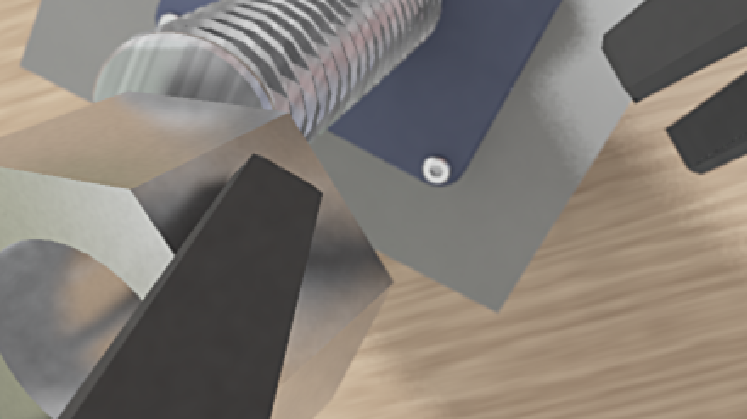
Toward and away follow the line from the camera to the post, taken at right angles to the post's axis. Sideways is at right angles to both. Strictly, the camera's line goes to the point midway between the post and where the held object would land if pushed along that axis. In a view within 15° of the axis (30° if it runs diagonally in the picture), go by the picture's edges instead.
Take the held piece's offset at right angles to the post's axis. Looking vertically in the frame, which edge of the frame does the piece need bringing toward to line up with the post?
The top edge
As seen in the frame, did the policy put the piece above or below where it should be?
Below
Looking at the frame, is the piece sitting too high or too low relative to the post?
Too low
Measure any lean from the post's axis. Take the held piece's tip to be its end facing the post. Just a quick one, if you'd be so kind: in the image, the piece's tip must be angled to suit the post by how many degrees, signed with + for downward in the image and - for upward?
-9°
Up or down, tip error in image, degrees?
Down 9°
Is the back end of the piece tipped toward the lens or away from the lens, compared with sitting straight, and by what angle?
Away from the lens, 12°
